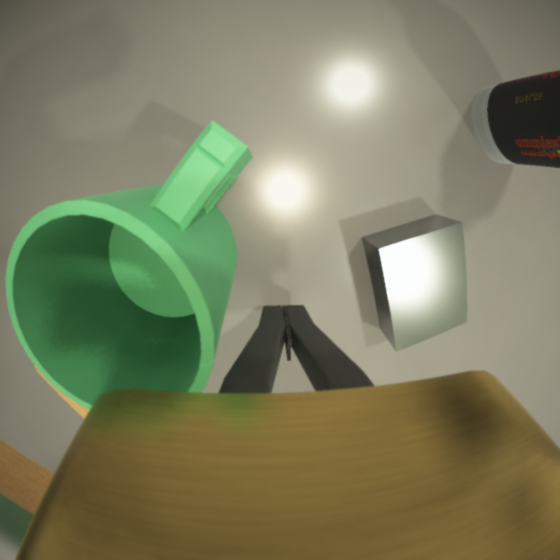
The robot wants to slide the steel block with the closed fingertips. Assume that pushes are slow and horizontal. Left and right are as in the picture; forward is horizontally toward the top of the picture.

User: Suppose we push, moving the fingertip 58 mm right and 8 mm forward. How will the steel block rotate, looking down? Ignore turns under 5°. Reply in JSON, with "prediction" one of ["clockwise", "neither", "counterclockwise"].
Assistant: {"prediction": "counterclockwise"}

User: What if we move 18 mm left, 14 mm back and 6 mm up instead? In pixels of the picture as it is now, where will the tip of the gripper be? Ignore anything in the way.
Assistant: (246, 346)

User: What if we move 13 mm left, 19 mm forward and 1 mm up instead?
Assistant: (255, 279)
